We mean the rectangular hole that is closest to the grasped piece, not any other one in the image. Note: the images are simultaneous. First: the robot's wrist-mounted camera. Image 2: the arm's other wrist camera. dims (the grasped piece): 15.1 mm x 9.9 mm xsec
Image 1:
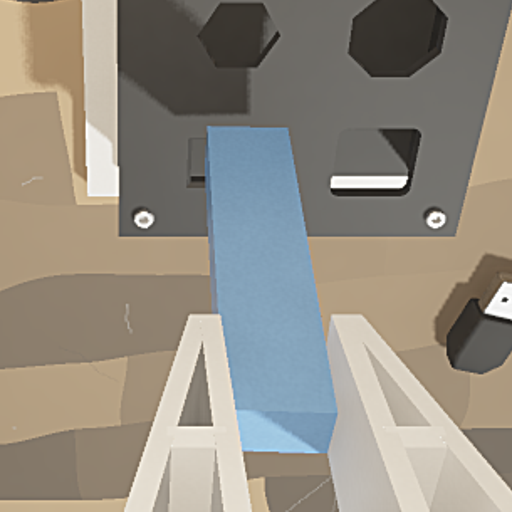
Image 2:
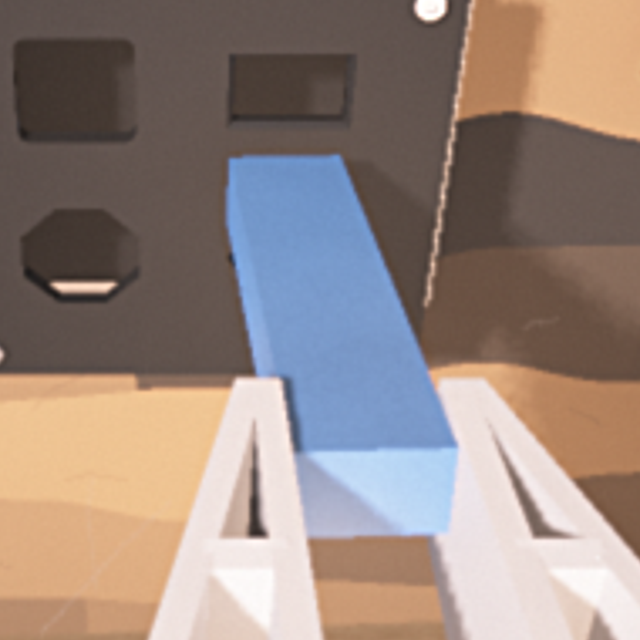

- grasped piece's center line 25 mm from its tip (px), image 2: (312, 288)

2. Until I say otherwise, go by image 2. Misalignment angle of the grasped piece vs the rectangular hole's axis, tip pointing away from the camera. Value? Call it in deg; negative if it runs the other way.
7

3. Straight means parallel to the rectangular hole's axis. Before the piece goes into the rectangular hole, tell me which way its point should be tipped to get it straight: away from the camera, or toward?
Toward
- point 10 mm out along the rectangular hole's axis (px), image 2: (298, 130)
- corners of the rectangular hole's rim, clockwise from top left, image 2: (235, 58), (351, 58), (344, 124), (232, 124)

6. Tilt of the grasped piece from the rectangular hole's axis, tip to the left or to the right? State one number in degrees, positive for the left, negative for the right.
4

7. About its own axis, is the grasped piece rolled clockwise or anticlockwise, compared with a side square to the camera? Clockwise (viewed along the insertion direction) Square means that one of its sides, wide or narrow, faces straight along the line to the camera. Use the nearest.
clockwise
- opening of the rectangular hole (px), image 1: (229, 163)
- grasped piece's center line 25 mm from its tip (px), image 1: (255, 243)
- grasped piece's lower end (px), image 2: (283, 189)
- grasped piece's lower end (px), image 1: (245, 147)
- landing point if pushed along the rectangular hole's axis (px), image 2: (276, 151)
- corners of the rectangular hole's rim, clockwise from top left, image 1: (192, 141), (270, 141), (265, 184), (190, 184)
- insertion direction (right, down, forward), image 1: [0.00, -0.51, 0.86]
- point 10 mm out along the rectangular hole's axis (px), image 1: (235, 191)

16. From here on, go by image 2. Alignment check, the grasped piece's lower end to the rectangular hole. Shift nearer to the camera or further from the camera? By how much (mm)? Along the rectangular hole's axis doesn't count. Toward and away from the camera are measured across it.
9.4 mm nearer

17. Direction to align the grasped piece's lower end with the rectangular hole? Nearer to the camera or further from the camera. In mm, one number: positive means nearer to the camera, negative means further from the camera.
9.4
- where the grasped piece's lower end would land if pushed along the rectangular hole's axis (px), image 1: (239, 122)
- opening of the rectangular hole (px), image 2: (291, 92)
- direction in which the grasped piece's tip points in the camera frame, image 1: [0.04, -0.61, 0.79]

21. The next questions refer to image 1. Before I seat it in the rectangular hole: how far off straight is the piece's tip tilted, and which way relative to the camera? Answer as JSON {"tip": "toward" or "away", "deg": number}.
{"tip": "toward", "deg": 7}

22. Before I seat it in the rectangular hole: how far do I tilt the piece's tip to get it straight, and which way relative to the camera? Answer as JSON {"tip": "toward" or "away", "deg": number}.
{"tip": "away", "deg": 7}

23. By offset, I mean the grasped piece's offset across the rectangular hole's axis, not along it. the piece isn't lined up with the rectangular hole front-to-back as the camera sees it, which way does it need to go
back, away from the camera

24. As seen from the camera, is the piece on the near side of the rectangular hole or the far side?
near
